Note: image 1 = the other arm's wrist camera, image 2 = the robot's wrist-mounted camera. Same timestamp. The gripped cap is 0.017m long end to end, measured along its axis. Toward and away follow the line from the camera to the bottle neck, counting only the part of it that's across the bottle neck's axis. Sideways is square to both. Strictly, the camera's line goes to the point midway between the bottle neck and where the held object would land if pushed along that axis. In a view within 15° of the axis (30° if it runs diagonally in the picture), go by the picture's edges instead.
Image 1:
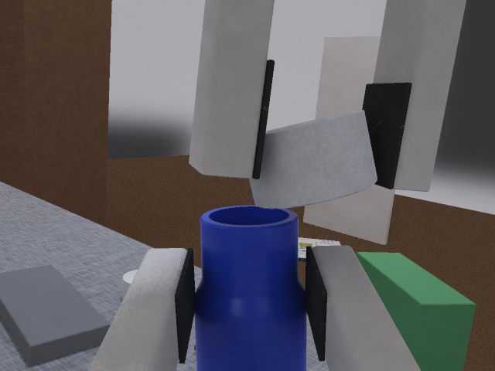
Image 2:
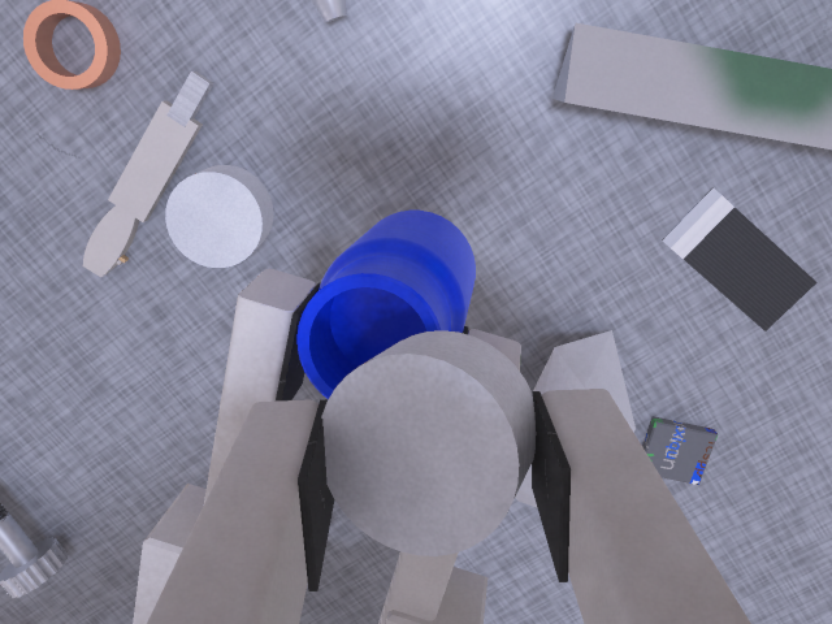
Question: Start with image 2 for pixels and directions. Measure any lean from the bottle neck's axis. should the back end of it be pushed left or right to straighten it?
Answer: right
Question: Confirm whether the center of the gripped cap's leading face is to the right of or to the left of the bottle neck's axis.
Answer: Right
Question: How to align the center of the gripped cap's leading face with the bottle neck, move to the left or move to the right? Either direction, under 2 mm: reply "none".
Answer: Left
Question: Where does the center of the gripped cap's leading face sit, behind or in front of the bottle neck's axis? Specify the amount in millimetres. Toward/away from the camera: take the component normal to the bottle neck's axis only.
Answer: 4.4 mm behind
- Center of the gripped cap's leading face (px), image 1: x=314, y=191
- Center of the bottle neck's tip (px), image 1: x=249, y=215
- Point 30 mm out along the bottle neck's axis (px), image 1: x=247, y=102
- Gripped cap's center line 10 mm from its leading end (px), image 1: x=306, y=153
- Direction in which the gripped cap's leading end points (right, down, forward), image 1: [0.23, 0.96, 0.13]
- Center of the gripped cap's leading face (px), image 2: x=447, y=420
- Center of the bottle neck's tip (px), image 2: x=368, y=346
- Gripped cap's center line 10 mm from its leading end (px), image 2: x=429, y=440
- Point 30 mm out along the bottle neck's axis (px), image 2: x=328, y=414
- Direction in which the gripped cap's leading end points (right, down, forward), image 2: [0.32, -0.17, 0.93]
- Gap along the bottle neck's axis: 7.3 mm
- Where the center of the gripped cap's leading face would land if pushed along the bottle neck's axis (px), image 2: x=450, y=404
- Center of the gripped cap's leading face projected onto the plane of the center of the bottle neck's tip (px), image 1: x=314, y=219
